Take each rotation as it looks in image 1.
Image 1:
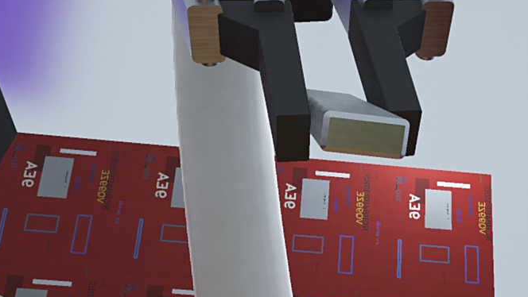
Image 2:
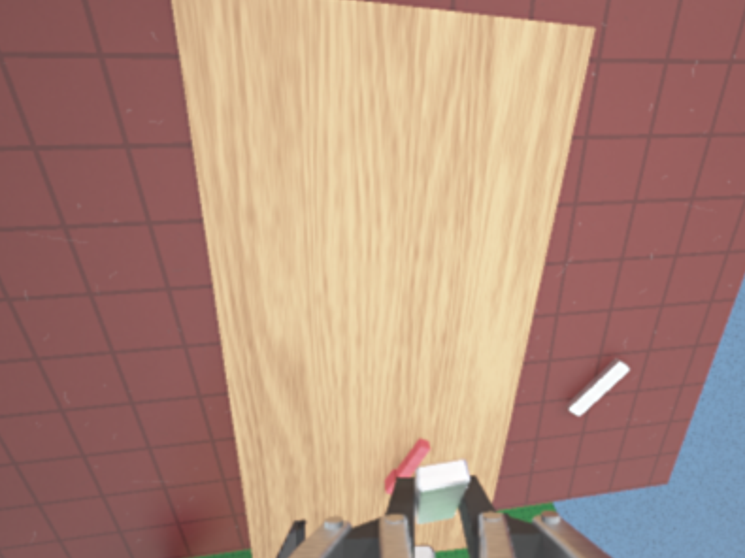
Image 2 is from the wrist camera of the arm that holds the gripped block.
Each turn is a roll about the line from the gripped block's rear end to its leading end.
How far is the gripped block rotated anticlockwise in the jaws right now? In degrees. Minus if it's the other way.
-9
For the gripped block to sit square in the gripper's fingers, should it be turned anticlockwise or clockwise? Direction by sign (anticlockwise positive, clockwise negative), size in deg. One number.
9
